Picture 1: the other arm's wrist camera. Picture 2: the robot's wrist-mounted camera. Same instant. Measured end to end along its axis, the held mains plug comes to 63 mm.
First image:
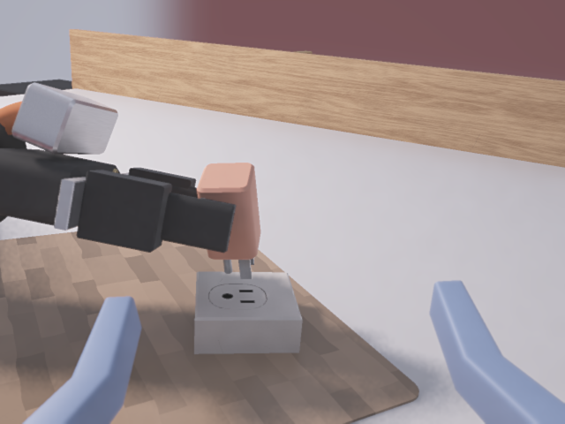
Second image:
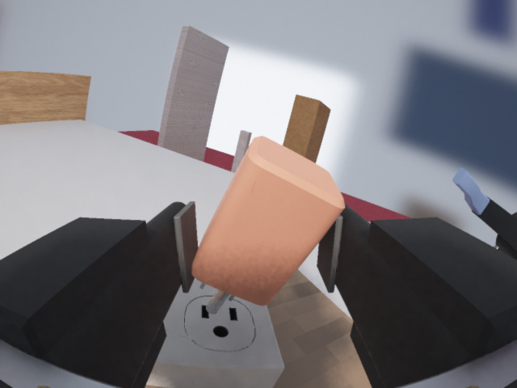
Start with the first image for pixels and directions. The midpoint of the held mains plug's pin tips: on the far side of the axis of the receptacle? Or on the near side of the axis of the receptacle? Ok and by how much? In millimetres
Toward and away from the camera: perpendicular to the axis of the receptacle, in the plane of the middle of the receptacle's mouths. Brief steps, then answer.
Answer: The first image: leading end at (238, 271), receptacle at (237, 296)
The second image: leading end at (214, 298), receptacle at (219, 321)
Let g be the gap along the axis, d the offset away from the first image's camera, and s the offset to the right in the first image
s ≈ -0.1 mm
In the first image it looks 13.8 mm out along the axis: 0.88 g + 0.48 d = 13.8
In the second image it looks -4.4 mm across the axis (right is positive): -0.99 d - 0.15 s = -4.4
Solving: g = 13.2 mm, d = 4.5 mm
Final answer: 4.5 mm to the far side

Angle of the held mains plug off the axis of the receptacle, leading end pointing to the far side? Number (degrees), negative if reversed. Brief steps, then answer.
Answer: If it were straight, the held mains plug would be seen about 64° from end-on
It's seen about 51° from end-on
Its tail end leans 64 - 51 = 13° to the near side, so its leading end points to the far side
Final answer: 13

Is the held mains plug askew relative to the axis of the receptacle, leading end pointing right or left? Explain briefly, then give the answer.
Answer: Leading end at (238, 271)
50 mm back along its center line: (229, 197)
If it were straight, that would be at (243, 188)
The difference has a component of 13.4 px left
At about 1.89 px/mm, that's 13.4 / 1.89 = 7.1 mm
Its tail end leans asin(7.1 / 50) = 8° that way, so its leading end points right
Final answer: Right

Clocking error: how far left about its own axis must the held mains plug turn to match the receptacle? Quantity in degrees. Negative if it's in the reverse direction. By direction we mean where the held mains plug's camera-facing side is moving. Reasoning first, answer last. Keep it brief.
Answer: Across its leading end, its midline runs from (224, 271) to (253, 271)
Matched to the receptacle, that would run from (224, 273) to (253, 269)
So it's rolled about 11° left
Final answer: -11
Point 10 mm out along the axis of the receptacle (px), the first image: (238, 280)
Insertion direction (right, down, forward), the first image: [-0.07, 0.94, 0.33]
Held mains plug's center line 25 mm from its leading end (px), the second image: (240, 258)
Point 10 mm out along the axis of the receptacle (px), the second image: (223, 305)
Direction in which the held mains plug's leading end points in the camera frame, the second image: [-0.46, 0.80, 0.39]
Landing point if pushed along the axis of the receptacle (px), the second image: (209, 320)
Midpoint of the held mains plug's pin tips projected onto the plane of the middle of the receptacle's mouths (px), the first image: (237, 292)

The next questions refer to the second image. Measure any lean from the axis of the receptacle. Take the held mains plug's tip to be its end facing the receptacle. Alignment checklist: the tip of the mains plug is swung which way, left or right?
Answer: left

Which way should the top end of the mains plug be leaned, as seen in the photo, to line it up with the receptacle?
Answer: Left

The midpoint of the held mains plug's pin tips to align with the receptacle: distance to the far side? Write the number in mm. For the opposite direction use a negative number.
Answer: 0.7
